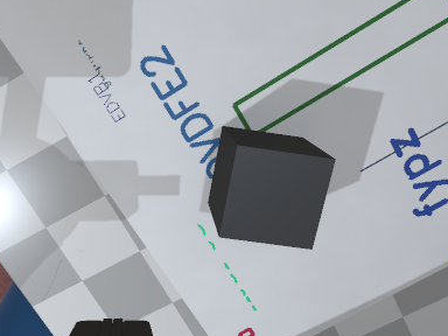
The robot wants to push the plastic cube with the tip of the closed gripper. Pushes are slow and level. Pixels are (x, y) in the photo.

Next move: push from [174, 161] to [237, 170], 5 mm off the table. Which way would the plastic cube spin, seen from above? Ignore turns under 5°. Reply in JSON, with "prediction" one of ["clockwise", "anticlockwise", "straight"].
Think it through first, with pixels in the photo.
In the photo, it goes mostly right.
The center of mass is at [264, 183]. Projected to the push's height, it's at [256, 172].
The push's line passes through the center of mass.
Pushing right, through the center of mass, slides it with almost no turn.
Answer: {"prediction": "straight"}
